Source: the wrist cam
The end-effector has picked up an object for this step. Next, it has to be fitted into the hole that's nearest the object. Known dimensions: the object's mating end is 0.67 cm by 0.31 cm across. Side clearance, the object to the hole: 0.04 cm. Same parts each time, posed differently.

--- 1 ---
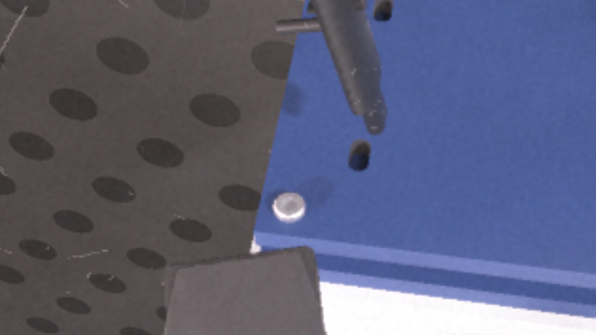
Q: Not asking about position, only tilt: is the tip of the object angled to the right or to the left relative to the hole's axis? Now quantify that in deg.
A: right, 14°
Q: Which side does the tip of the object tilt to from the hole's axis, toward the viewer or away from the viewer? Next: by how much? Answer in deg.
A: 0°
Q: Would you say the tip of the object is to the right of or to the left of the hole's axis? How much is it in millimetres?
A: right, 2.9 mm
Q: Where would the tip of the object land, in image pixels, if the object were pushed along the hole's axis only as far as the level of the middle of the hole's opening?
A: (375, 163)
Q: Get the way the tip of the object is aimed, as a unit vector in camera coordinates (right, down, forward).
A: [0.32, 0.57, 0.76]
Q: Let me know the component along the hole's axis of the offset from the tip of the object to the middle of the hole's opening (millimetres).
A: 12.6 mm

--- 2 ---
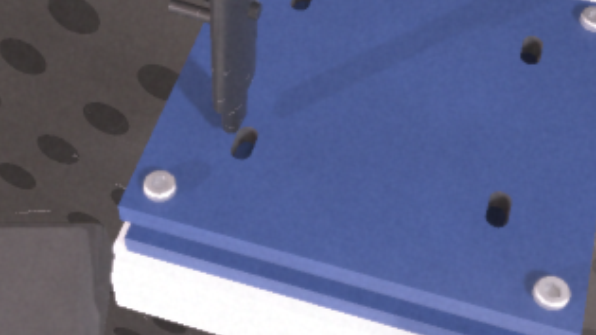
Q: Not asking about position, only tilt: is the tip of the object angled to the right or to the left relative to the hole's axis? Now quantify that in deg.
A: 0°
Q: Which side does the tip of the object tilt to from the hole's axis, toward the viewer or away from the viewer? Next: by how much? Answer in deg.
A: 0°
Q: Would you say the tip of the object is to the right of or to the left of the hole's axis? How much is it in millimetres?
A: left, 1.7 mm
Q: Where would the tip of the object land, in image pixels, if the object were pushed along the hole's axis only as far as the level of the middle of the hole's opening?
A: (234, 128)
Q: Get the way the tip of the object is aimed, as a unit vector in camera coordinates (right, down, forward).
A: [0.00, 0.57, 0.82]
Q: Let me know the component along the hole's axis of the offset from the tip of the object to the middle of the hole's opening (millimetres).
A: 2.4 mm

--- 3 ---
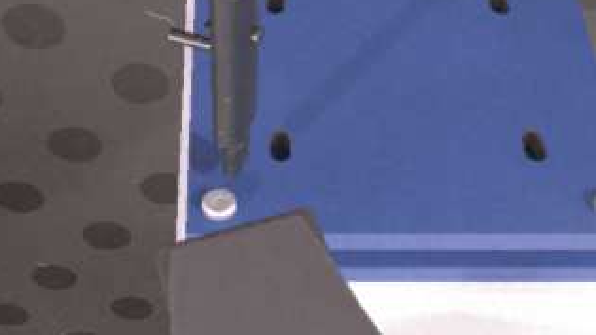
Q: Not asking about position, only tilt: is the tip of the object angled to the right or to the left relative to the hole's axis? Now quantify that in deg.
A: 0°
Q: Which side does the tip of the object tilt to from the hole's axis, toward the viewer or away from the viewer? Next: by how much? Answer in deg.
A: toward, 6°
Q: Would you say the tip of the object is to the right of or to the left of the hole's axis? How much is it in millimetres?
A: left, 7.6 mm
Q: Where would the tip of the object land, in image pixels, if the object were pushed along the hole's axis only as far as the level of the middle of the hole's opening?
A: (236, 176)
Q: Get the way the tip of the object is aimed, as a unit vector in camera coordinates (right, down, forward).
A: [0.00, 0.69, 0.72]
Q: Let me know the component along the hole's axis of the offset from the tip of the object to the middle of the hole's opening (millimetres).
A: 3.4 mm

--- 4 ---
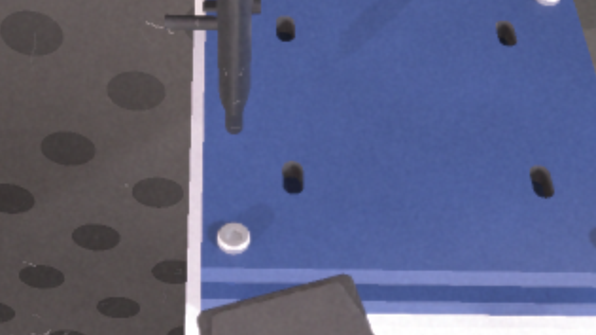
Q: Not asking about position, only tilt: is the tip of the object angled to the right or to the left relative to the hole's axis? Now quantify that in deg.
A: right, 2°
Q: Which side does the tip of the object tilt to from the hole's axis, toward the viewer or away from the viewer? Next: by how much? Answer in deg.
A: away, 2°
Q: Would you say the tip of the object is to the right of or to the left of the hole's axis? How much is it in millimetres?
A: left, 11.2 mm
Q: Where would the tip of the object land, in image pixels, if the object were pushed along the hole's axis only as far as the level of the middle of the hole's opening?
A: (233, 148)
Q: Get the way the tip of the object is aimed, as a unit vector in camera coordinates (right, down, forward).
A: [0.00, 0.57, 0.82]
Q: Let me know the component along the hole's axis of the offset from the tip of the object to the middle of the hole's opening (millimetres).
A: 7.9 mm

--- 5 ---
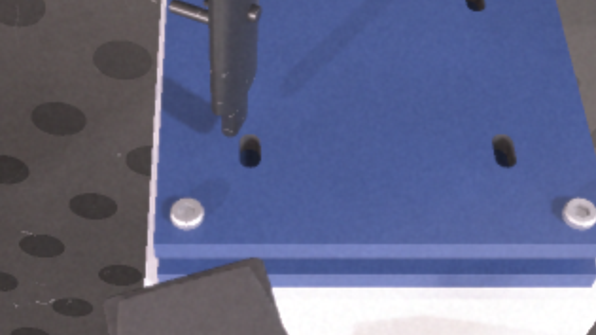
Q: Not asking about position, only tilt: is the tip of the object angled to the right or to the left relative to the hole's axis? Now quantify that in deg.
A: 0°
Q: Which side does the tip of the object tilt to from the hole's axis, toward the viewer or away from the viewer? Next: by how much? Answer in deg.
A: toward, 1°
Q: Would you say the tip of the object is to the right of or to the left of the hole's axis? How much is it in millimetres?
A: left, 2.8 mm
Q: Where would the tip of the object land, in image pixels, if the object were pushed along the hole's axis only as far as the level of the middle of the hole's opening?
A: (234, 135)
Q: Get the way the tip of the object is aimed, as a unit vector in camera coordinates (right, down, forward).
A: [0.00, 0.58, 0.82]
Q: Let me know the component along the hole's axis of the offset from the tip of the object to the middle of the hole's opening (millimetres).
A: 3.6 mm

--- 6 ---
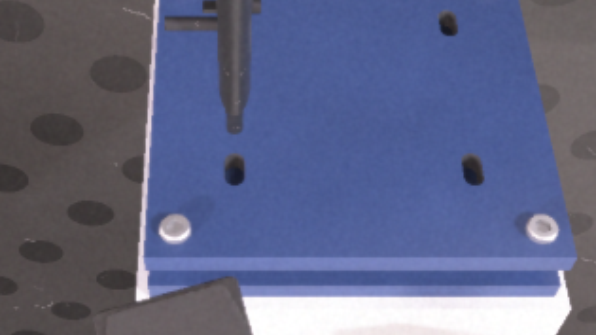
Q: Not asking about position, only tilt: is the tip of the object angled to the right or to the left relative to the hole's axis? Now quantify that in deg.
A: 0°
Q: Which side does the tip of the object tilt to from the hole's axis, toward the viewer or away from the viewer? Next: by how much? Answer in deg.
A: 0°
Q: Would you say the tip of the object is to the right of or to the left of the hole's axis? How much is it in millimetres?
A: 0.0 mm
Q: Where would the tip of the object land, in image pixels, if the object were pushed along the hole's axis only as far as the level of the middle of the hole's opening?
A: (234, 169)
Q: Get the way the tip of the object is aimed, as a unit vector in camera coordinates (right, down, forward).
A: [0.00, 0.57, 0.82]
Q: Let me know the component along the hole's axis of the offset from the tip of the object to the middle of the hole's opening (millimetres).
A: 15.0 mm

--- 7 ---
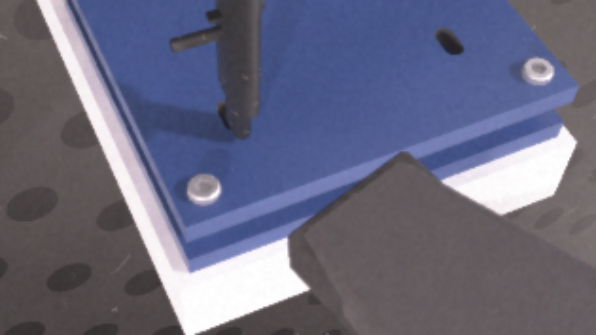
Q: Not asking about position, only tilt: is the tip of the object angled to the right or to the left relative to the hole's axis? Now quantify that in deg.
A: 0°
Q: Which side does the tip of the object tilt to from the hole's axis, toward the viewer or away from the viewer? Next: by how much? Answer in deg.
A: 0°
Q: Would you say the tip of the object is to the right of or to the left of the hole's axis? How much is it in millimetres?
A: right, 1.4 mm
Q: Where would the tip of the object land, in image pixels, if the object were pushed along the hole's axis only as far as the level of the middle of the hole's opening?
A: (238, 131)
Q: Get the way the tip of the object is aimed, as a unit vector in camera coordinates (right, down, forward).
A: [0.01, 0.59, 0.81]
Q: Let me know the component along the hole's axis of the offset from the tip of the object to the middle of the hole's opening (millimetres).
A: 1.5 mm
